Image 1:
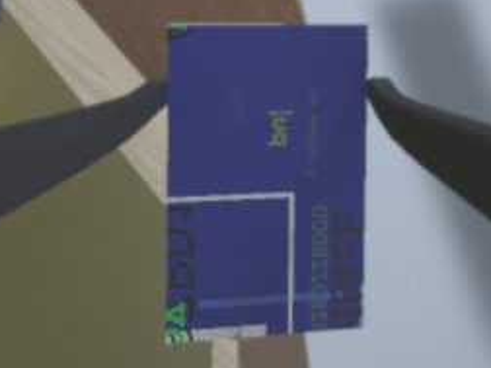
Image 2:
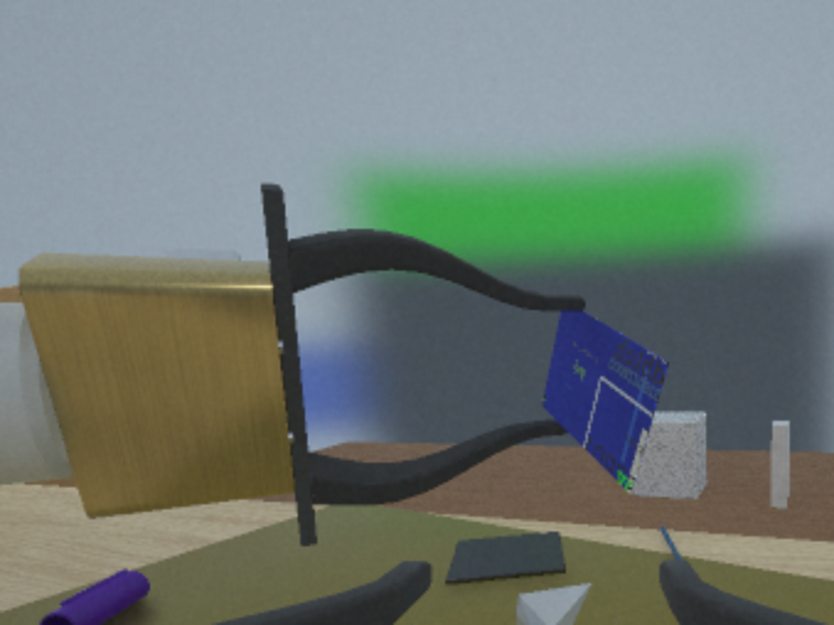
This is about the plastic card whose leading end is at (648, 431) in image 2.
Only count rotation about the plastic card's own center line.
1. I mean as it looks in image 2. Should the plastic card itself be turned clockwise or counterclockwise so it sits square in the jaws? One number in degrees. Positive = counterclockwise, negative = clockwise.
6.0
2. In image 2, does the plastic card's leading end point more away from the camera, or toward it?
Toward
